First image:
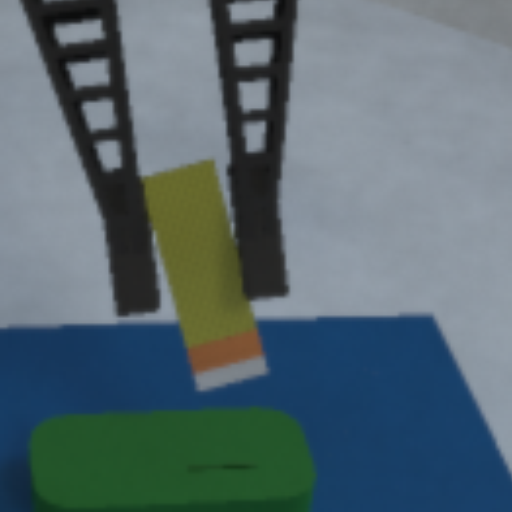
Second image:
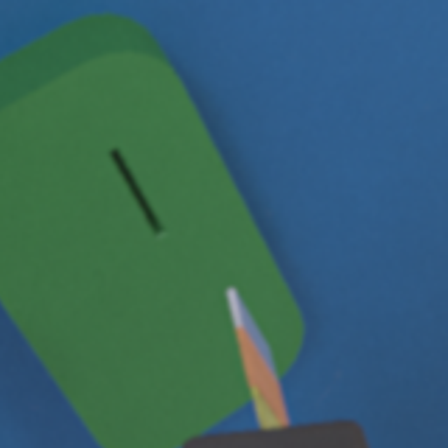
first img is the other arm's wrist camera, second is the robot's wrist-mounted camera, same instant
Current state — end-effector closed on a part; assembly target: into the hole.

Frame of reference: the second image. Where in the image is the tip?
(249, 320)
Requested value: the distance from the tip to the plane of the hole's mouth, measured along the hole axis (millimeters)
27
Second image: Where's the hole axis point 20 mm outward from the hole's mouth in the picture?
(183, 298)
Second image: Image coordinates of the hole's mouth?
(137, 194)
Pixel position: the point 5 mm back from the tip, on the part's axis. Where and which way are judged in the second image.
(260, 366)
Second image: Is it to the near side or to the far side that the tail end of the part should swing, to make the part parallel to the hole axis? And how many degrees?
17° to the near side
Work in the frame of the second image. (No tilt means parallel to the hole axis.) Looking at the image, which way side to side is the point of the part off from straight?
Right
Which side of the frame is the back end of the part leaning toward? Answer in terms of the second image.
Left
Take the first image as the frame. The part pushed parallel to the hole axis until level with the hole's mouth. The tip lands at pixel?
(222, 482)
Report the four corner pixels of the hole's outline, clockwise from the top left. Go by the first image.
(187, 466), (255, 463), (256, 466), (188, 469)
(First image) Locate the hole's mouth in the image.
(222, 466)
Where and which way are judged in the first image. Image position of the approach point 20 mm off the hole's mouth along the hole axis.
(229, 394)
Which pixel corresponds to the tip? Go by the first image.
(233, 381)
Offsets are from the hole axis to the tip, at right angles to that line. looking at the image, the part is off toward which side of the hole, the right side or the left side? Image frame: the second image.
the right side
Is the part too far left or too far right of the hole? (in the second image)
right
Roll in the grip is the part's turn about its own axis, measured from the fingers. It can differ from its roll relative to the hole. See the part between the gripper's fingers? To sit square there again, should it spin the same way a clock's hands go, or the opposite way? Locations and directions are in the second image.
It should spin the same way as a clock's hands, by 3°.
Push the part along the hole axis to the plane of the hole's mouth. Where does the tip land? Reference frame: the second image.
(175, 176)
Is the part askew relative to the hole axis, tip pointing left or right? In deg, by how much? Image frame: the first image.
18° right
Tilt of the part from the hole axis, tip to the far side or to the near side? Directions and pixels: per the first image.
Near side
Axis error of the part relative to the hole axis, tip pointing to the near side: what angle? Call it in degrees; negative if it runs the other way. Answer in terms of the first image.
9
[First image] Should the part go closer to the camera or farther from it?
Farther
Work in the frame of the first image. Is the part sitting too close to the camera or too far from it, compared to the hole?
Too close
